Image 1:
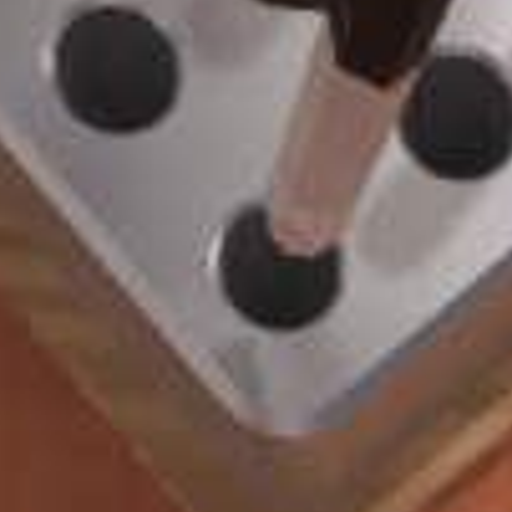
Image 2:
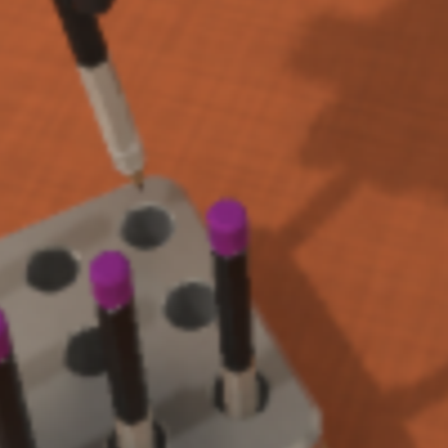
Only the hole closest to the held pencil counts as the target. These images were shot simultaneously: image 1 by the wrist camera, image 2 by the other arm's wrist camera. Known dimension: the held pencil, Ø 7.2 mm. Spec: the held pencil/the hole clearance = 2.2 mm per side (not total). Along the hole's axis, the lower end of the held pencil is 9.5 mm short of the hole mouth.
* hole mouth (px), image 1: [279, 265]
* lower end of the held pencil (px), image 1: [289, 252]
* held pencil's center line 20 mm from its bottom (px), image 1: [325, 160]
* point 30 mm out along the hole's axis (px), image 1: [265, 119]
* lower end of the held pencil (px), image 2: [141, 189]
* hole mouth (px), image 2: [147, 226]
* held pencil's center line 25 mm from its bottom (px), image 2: [112, 110]
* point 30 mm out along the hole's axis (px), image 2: [135, 136]
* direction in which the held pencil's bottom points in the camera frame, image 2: [0.21, 0.80, 0.56]
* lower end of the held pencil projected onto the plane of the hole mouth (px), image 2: [144, 216]
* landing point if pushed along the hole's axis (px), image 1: [292, 291]
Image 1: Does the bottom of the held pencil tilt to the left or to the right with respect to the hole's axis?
left
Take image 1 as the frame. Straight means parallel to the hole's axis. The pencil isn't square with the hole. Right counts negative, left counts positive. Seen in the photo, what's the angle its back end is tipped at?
-10°
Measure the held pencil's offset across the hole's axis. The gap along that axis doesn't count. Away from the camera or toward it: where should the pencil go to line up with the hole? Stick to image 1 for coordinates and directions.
Away from it
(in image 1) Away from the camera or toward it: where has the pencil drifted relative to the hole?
Toward it
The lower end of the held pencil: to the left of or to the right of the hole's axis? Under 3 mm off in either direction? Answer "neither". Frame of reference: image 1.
neither
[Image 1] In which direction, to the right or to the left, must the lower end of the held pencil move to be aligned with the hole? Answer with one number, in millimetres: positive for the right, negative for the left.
-1.0
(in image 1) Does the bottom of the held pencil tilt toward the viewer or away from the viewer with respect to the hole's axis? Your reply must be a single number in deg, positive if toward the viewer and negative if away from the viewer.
-1
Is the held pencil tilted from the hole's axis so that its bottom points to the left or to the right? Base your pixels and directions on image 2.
right
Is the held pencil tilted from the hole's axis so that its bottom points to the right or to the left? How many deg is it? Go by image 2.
right, 9 degrees
